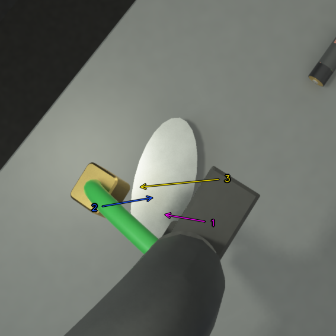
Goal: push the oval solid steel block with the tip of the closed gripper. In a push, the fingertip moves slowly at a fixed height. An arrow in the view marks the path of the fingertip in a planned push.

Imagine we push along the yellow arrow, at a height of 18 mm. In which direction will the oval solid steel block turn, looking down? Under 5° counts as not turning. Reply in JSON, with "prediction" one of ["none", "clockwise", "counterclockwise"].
{"prediction": "none"}
